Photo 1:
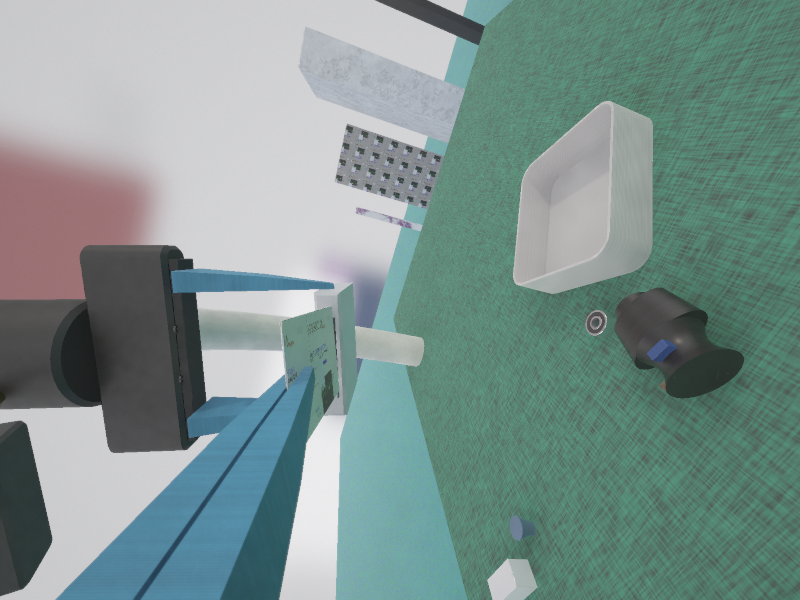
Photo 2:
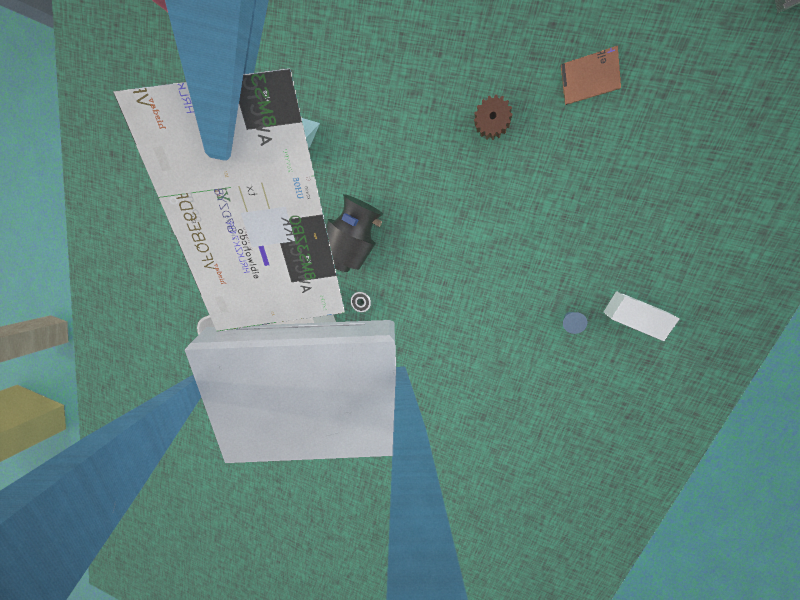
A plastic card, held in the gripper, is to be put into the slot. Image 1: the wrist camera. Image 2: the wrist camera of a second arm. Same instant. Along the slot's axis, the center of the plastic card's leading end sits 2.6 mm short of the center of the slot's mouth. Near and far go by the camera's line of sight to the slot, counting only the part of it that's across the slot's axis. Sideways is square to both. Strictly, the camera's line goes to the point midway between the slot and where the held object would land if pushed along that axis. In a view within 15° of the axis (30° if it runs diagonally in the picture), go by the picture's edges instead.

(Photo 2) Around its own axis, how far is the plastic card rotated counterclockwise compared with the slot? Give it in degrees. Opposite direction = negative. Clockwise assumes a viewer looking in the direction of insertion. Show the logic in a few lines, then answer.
Across its tip, its midline runs from (220, 330) to (341, 312)
Matched to the slot, that would run from (222, 329) to (341, 314)
So it's rolled about 3° counterclockwise
Final answer: 3

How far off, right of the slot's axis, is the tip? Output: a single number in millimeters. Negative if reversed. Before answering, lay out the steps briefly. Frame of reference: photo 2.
Tip at (281, 321), slot at (300, 326)
Gap along the axis ≈ 2.6 mm
Pushed straight in, it lands at (282, 327)
Its miss has a component of 17.9 px left
Scale that way ≈ 2.47 px/mm
Offset = 17.9 / 2.47 = 7.2 mm
Final answer: -7.2

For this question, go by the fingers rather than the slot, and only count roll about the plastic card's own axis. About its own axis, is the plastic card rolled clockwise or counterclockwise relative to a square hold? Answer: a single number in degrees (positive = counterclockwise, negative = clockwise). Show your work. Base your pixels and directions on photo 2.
Across its tip, its midline runs from (220, 330) to (341, 312)
Square in the fingers, that would run from (222, 329) to (341, 314)
So it's rolled about 3° counterclockwise
Final answer: 3

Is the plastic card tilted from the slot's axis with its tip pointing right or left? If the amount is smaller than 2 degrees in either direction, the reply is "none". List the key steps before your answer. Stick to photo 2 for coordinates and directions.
Tip at (281, 321)
50 mm back along its center line: (241, 200)
If it were straight, that would be at (256, 198)
The difference has a component of 14.5 px left
At about 3.01 px/mm, that's 14.5 / 3.01 = 4.8 mm
Its tail end leans asin(4.8 / 50) = 6° that way, so its tip points right
Final answer: Right

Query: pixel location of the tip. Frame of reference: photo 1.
(334, 348)

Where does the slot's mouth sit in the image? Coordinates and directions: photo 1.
(336, 358)

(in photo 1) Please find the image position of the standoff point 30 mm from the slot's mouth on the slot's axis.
(326, 375)

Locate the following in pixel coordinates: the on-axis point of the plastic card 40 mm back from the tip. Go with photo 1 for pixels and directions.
(318, 363)

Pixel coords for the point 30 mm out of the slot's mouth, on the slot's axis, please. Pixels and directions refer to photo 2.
(288, 258)

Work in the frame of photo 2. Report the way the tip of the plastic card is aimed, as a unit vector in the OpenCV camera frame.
[0.12, 0.88, 0.46]

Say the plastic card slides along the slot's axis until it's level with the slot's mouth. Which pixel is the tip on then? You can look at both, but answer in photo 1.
(335, 347)
